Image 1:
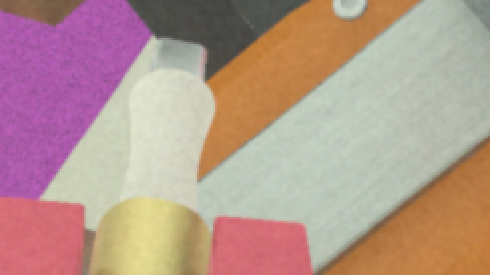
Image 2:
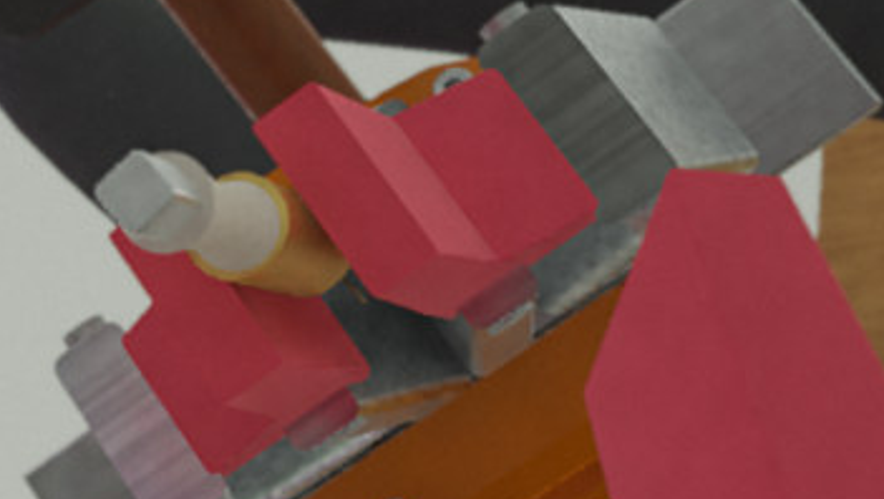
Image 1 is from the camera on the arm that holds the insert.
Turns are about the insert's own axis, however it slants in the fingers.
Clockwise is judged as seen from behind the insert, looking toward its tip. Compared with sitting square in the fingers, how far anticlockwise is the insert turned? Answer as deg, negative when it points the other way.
-6

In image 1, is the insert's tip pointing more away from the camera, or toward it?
away

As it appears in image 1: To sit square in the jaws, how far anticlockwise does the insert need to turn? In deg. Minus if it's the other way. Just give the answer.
6

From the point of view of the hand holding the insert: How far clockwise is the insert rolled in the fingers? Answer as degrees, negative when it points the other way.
6
